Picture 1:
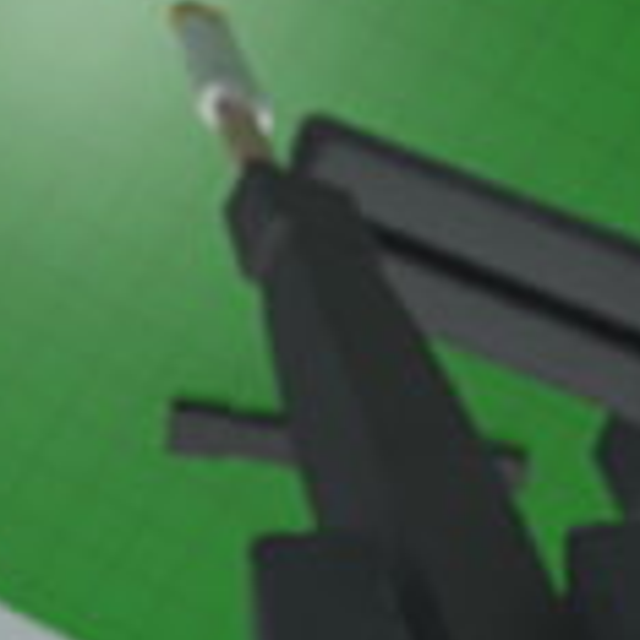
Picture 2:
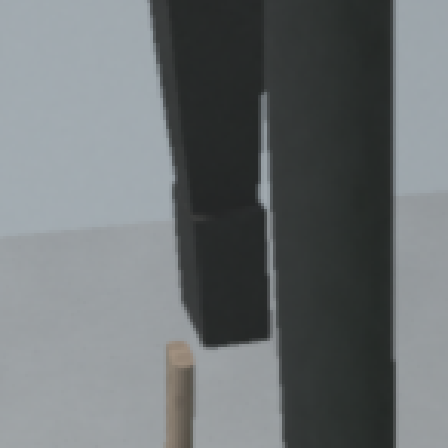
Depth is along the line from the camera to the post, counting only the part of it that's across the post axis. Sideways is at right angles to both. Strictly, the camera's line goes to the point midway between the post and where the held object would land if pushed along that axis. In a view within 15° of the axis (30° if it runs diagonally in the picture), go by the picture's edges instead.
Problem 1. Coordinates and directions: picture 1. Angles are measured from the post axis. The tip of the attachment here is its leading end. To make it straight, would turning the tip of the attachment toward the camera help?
No

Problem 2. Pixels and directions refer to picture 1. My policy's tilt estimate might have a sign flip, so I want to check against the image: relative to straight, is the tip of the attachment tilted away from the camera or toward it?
The tip is tilted toward the camera.

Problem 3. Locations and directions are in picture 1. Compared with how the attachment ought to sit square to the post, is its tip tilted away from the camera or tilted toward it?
Toward it

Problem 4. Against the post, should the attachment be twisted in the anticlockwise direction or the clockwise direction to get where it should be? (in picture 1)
clockwise

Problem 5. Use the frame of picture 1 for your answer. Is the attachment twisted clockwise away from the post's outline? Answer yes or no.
No

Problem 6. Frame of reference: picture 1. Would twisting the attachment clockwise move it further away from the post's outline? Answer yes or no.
No

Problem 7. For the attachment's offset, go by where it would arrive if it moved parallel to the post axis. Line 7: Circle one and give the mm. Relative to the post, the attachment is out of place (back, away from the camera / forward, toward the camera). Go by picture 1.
Forward, toward the camera, 5.8 mm

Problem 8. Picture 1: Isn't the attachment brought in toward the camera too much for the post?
Yes

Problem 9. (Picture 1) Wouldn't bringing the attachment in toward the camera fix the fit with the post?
No
